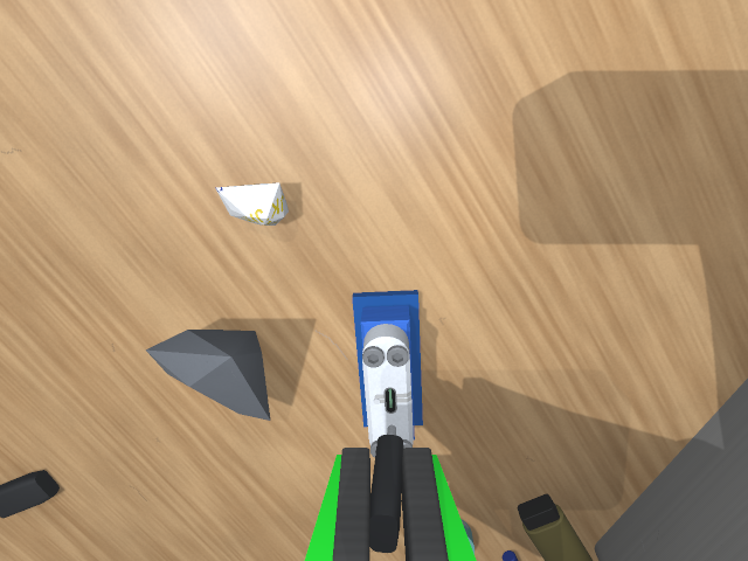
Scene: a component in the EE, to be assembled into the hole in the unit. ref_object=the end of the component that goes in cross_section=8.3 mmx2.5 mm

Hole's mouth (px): (390, 400)
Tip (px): (391, 436)
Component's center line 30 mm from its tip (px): (384, 521)
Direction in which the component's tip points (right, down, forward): [0.09, -0.37, 0.93]
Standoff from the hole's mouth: 11.5 mm
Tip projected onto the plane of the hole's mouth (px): (392, 411)
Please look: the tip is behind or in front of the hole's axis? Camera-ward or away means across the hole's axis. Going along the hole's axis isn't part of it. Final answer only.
Behind
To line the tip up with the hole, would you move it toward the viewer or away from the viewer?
Toward
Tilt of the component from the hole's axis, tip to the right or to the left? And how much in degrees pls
Right, 3 degrees
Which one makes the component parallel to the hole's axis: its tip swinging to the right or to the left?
Left
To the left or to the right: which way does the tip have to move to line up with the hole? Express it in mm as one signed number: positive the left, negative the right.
0.5
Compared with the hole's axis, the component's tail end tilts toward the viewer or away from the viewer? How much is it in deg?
0 degrees
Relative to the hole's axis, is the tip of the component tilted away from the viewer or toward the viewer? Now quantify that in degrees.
0 degrees
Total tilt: 3 degrees
